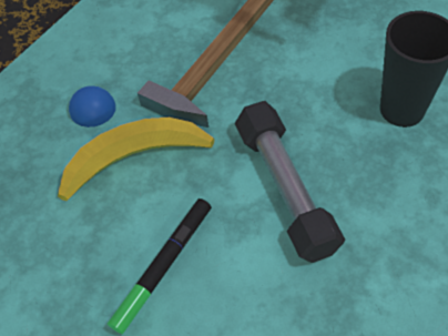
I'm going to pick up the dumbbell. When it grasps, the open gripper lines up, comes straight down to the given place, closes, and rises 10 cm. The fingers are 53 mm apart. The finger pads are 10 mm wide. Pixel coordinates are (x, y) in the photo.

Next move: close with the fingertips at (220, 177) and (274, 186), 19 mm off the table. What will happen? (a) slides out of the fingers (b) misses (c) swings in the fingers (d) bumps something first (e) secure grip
d
